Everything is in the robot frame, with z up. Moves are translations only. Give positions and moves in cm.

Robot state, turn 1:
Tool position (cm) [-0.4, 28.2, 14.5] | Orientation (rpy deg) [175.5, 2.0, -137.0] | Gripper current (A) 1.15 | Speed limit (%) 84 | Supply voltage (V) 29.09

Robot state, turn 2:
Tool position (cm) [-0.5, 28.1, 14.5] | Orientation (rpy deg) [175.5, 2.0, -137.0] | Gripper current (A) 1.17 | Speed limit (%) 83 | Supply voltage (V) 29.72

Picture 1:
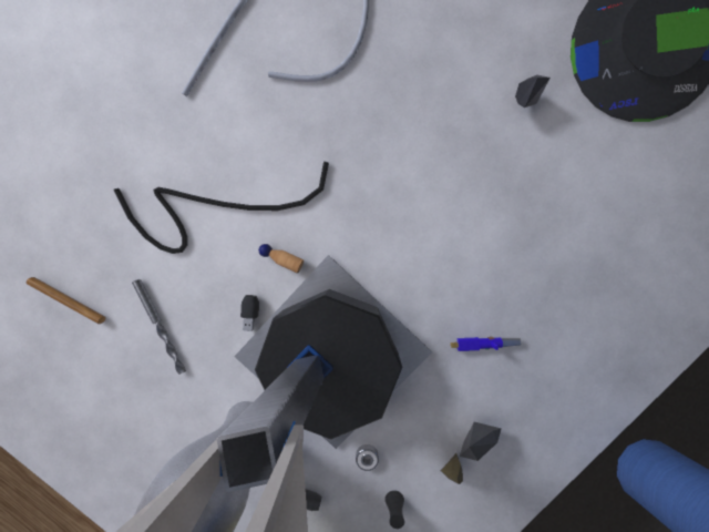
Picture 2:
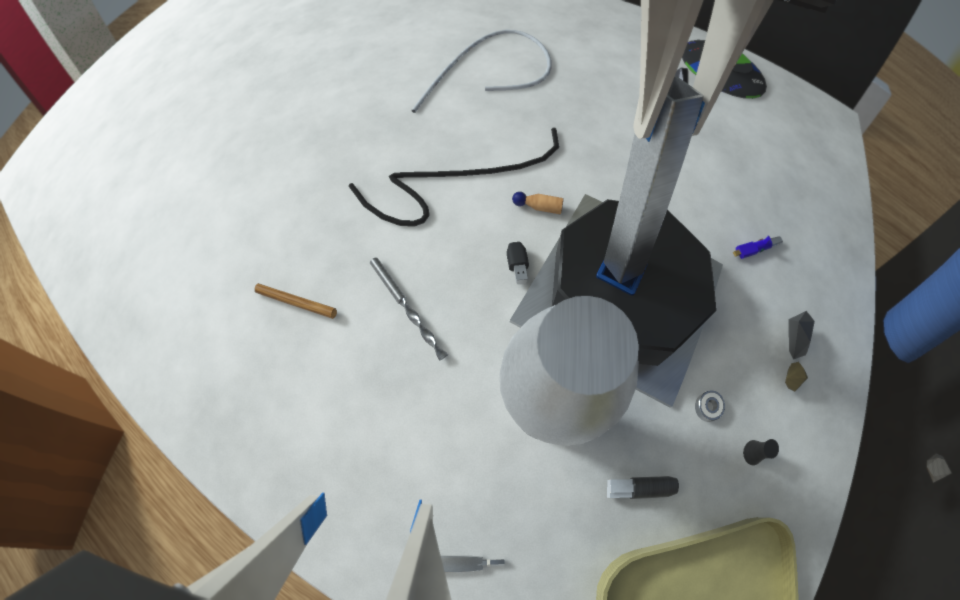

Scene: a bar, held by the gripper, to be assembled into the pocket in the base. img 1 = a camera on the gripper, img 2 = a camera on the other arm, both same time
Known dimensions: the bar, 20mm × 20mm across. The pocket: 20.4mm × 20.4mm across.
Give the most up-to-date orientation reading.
[175.5, 2.0, -137.0]
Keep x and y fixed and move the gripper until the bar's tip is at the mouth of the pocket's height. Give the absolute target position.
[-0.5, 28.1, 14.3]
